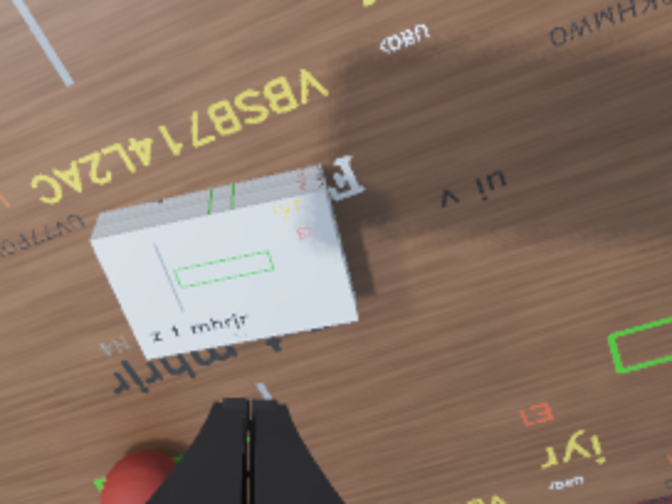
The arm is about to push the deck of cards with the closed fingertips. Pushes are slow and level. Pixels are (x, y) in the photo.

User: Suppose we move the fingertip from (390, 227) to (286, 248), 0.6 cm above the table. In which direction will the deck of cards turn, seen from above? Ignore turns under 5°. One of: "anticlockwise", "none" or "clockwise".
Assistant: none
